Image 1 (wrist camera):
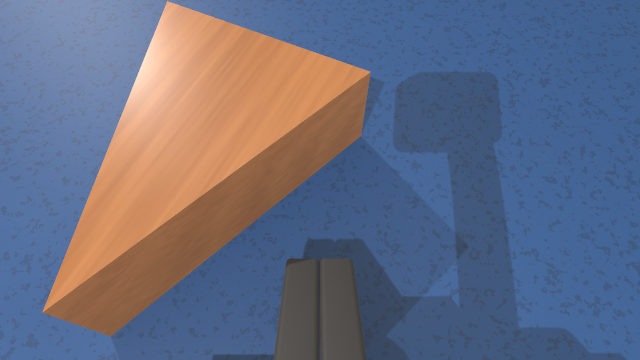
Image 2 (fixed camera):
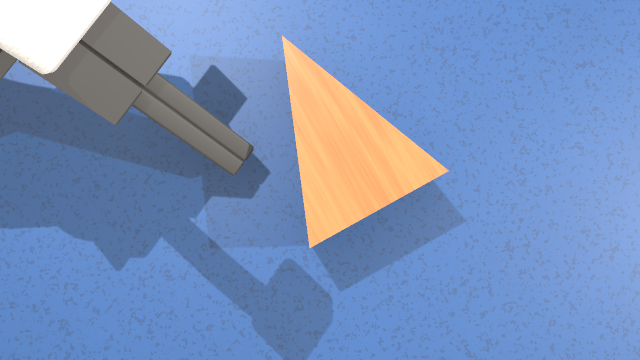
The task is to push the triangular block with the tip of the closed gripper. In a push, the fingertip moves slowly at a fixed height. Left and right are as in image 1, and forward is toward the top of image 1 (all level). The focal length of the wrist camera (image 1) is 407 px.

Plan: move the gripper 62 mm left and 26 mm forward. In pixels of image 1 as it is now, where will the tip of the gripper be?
(128, 201)

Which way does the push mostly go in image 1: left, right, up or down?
left

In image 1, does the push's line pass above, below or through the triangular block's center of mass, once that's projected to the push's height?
Below it

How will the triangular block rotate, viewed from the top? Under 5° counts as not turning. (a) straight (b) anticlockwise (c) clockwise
c

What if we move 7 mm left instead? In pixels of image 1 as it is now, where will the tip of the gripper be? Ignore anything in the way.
(295, 280)

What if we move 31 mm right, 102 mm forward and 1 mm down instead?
(393, 36)
